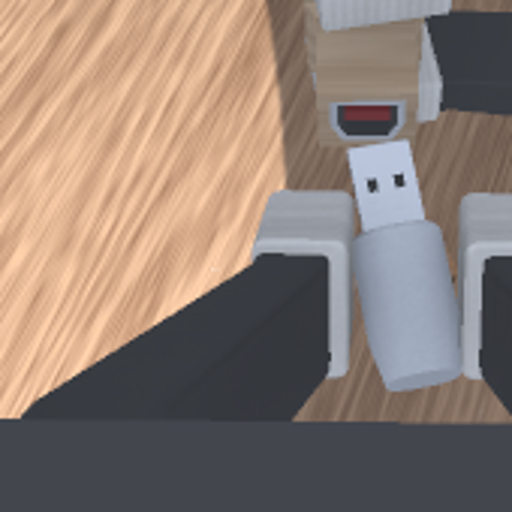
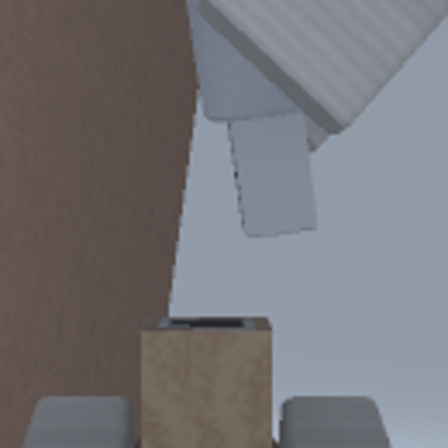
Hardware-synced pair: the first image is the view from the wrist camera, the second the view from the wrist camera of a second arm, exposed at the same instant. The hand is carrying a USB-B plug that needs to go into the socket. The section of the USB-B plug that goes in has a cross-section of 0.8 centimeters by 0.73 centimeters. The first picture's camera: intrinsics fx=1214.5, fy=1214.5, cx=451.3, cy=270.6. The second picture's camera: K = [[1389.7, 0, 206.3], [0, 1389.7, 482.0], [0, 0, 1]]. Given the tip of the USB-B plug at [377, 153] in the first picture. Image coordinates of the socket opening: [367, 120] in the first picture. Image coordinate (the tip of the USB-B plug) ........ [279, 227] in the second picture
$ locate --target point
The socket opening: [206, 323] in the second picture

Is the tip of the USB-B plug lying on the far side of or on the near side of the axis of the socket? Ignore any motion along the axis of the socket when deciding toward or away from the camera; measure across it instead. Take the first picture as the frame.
Near side
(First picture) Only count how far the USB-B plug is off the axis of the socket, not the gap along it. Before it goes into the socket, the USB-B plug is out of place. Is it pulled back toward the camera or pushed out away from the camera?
Pulled back
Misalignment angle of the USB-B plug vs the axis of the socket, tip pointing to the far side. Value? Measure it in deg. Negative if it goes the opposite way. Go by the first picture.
-9
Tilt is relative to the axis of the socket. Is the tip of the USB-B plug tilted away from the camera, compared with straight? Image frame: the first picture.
No
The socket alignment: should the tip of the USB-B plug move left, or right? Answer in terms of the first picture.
Left
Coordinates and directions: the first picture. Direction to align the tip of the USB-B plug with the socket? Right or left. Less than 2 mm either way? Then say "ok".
ok
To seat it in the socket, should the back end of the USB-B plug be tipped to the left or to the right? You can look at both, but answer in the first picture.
left
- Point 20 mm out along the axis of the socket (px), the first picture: [371, 245]
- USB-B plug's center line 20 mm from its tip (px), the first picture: [406, 295]
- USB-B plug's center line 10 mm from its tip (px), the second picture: [266, 130]
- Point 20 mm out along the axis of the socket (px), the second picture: [206, 129]
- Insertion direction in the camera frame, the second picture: [0.00, 0.98, 0.21]
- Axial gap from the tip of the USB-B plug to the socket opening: 10 mm
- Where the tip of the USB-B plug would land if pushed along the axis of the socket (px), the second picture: [277, 324]
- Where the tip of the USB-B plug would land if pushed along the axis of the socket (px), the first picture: [375, 90]
